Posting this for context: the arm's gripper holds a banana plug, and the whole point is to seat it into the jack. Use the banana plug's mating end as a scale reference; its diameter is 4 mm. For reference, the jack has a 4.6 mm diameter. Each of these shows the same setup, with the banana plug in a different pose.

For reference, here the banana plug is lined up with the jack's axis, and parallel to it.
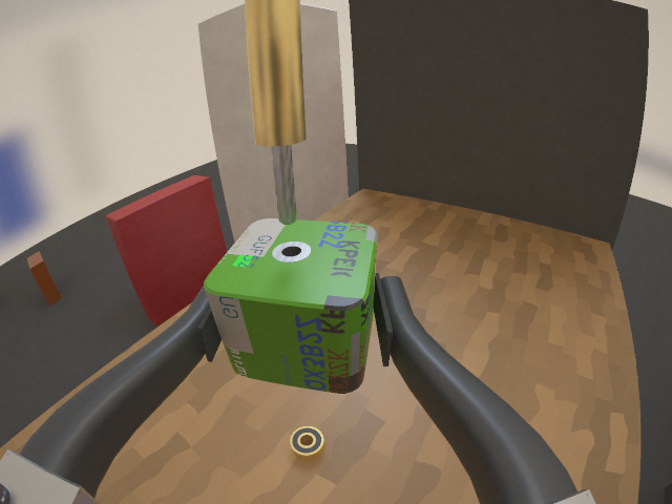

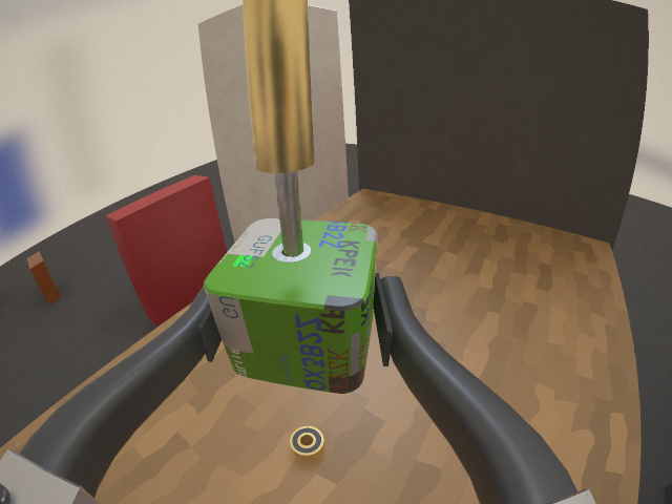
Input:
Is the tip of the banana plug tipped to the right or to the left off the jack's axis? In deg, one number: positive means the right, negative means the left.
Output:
0
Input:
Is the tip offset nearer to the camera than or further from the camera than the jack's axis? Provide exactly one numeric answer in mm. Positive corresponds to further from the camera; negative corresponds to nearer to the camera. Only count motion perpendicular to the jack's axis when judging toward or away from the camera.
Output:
-9.4
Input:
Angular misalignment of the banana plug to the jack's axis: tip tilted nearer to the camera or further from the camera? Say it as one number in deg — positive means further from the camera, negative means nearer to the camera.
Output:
0
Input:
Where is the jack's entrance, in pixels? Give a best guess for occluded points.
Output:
(291, 251)
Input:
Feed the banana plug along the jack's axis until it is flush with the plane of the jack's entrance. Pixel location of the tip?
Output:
(296, 274)

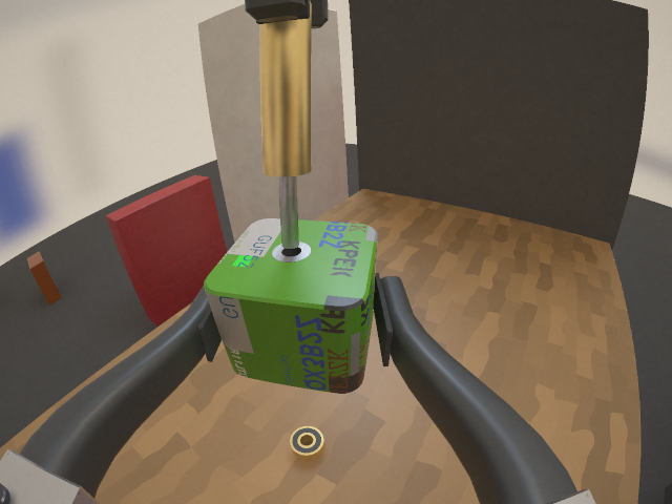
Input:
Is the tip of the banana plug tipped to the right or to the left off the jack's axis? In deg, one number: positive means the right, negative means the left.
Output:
-3
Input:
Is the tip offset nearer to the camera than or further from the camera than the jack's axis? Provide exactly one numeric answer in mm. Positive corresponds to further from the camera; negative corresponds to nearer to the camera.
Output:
1.5
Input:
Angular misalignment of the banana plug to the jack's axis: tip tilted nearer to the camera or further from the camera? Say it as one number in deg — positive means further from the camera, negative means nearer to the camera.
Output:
-4
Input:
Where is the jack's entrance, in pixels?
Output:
(291, 251)
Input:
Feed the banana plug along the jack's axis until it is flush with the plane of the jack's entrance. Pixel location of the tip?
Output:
(290, 248)

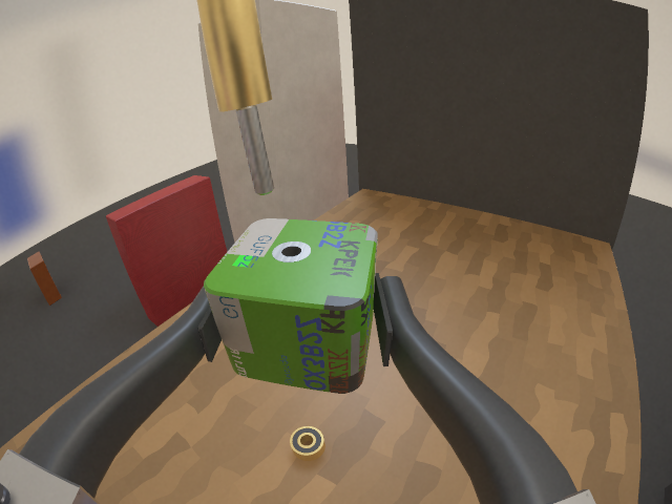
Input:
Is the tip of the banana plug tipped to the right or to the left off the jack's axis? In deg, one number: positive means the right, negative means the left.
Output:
6
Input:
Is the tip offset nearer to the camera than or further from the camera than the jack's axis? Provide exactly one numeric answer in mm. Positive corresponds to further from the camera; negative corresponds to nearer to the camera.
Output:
-1.7
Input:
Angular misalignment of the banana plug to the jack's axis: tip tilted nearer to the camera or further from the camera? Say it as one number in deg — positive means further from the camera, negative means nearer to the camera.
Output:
0
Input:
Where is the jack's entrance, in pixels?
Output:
(291, 251)
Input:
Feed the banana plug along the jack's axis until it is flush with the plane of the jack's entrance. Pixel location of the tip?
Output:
(274, 257)

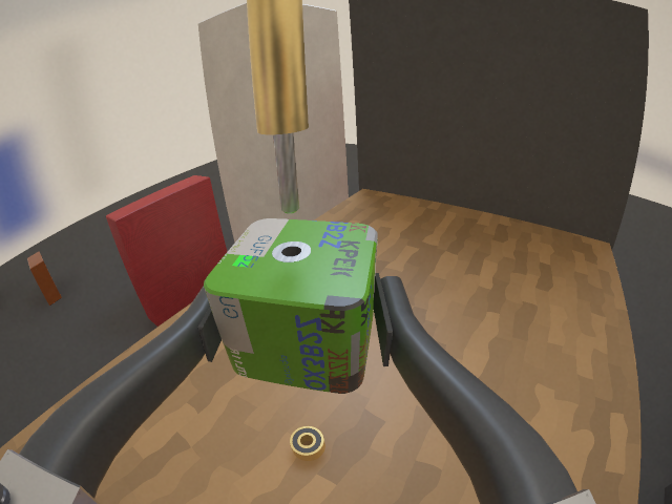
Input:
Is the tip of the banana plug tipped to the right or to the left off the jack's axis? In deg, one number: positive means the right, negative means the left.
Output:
0
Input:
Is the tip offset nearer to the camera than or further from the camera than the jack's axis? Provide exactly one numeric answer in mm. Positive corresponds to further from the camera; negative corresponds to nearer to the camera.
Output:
0.9
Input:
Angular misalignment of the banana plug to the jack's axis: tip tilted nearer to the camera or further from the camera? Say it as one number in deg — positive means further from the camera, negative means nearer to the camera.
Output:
1
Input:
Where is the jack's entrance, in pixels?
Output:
(291, 251)
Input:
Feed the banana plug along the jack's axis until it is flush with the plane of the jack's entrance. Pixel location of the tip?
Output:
(294, 249)

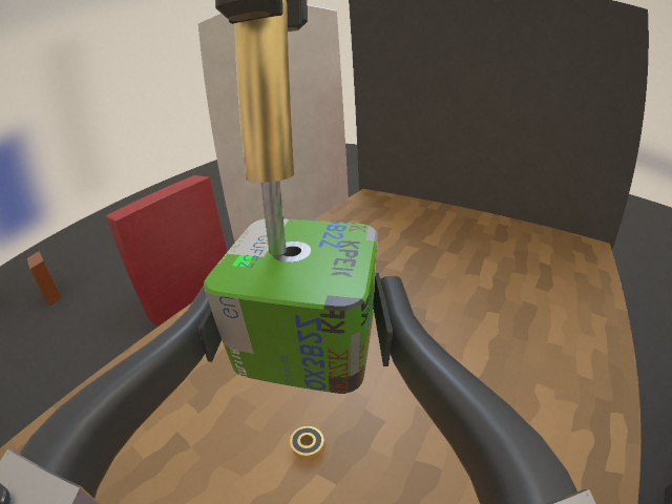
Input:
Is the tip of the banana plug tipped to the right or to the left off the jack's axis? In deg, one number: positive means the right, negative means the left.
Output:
-1
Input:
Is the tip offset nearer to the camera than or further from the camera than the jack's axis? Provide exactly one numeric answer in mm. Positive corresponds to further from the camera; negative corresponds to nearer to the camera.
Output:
-0.5
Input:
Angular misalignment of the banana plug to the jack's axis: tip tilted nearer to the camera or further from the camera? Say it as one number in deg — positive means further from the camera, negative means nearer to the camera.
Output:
-4
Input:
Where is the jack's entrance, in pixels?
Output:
(291, 251)
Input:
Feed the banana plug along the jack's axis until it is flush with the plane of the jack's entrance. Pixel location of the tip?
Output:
(278, 254)
